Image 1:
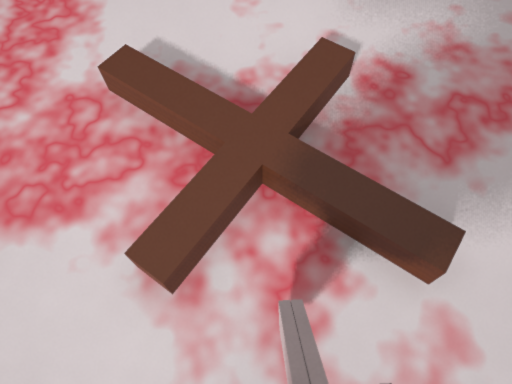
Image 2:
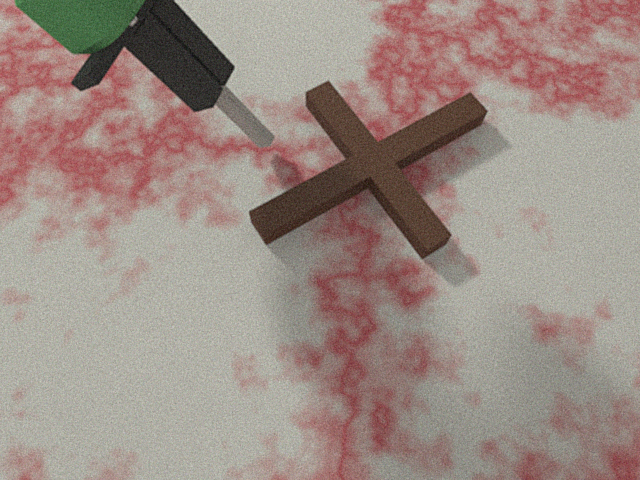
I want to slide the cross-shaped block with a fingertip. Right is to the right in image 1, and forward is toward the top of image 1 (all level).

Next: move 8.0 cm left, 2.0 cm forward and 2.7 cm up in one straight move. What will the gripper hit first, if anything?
Nothing

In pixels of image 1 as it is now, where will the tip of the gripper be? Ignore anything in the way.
(8, 222)

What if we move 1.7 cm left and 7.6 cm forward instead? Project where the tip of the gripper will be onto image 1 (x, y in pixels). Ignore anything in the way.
(242, 122)

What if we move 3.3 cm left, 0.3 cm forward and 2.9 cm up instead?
(165, 278)
